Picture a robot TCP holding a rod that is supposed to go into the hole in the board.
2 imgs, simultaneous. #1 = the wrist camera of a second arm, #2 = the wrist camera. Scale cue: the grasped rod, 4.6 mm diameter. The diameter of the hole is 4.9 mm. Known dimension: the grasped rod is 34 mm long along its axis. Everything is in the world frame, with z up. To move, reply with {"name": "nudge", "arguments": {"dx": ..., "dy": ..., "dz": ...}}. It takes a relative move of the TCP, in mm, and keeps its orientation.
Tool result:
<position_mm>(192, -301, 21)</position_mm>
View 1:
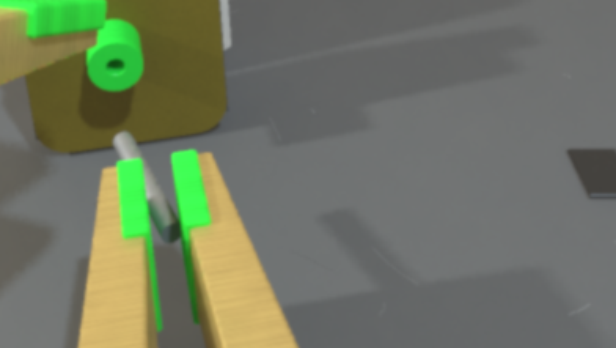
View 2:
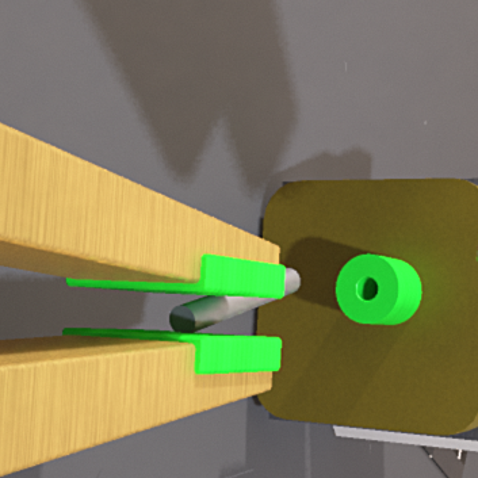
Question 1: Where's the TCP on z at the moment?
21 mm

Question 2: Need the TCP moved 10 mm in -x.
{"name": "nudge", "arguments": {"dx": -10, "dy": 0, "dz": 0}}
